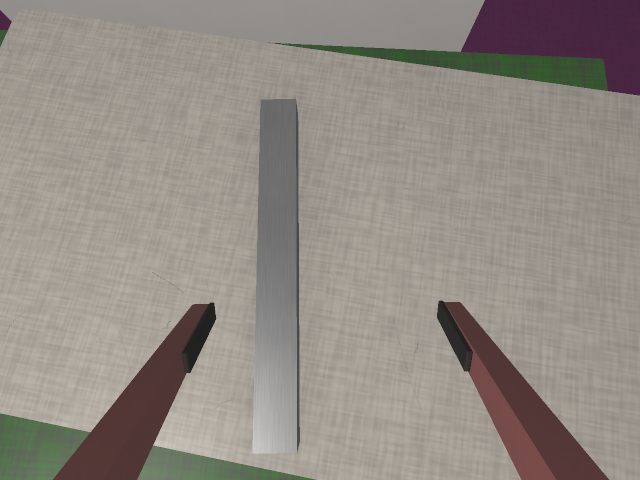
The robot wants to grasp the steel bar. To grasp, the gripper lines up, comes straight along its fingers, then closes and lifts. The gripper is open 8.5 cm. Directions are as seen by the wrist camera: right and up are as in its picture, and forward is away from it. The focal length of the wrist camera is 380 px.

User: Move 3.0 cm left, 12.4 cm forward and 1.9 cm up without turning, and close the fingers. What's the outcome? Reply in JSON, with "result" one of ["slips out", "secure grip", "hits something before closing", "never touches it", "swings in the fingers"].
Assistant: {"result": "secure grip"}

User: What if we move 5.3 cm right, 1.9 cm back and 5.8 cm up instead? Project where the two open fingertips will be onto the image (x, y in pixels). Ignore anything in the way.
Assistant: (357, 147) and (613, 144)

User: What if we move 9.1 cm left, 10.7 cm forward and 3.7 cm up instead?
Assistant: (123, 225) and (250, 223)

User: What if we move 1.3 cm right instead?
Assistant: (248, 310) and (470, 308)

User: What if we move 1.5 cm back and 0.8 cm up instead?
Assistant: (204, 295) and (450, 293)
